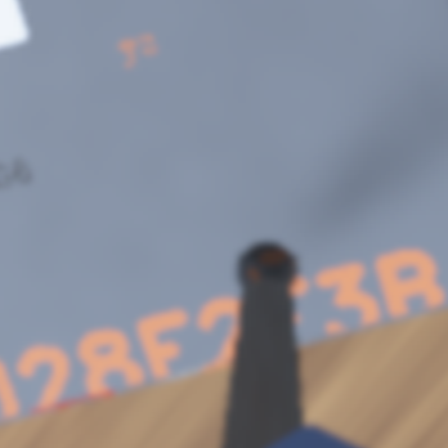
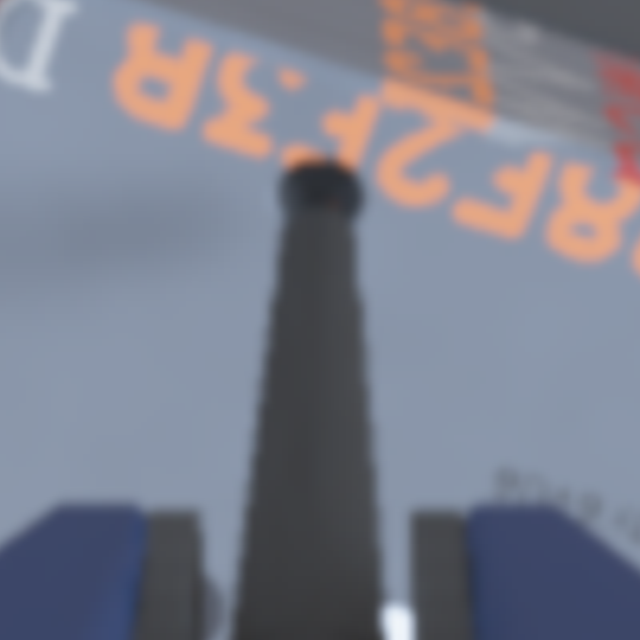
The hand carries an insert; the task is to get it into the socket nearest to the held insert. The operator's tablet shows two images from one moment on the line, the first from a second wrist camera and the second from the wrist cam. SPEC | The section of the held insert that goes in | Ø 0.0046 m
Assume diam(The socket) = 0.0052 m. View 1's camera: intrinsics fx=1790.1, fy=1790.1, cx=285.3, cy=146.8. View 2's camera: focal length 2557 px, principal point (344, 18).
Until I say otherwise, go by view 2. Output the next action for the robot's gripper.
It's lined up and straight, so slide it straight in.
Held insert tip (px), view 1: (267, 303)
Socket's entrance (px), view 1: (267, 271)
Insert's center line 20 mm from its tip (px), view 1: (264, 424)
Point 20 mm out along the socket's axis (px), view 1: (265, 381)
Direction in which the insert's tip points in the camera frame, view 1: [0.00, -0.33, 0.94]
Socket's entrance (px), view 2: (319, 197)
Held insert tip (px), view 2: (318, 243)
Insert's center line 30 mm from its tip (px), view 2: (311, 524)
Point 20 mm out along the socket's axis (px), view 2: (315, 356)
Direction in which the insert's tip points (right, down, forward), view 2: [0.00, -0.33, 0.94]
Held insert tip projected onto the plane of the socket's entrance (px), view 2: (319, 197)
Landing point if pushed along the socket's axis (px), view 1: (267, 271)

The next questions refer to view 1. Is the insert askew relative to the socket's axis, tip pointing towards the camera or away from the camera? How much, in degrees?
0.0°

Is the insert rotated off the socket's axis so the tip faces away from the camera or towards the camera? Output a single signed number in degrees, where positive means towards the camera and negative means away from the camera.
0.0
